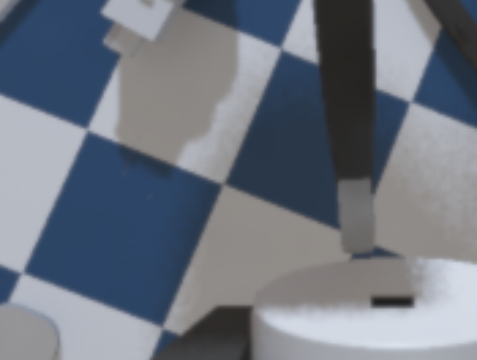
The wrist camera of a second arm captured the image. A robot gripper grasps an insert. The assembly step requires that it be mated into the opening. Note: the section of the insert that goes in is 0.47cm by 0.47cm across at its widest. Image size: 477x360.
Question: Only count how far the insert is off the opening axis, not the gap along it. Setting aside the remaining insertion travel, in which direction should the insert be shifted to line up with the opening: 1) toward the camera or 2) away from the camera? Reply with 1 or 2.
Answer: 1

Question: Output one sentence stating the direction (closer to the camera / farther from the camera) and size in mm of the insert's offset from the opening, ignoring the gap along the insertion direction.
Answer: The insert is 18.1 mm farther from the camera.

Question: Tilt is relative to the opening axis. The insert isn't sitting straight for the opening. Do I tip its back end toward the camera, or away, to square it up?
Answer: Away

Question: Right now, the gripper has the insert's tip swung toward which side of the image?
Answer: Right

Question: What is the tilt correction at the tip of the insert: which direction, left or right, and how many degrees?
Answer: Left, 4°

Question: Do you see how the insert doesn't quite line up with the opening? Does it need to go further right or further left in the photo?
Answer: It needs to go further right.

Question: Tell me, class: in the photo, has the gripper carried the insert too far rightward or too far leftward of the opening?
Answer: It has carried it too far leftward.

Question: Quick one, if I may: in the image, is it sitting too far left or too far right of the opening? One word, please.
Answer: left
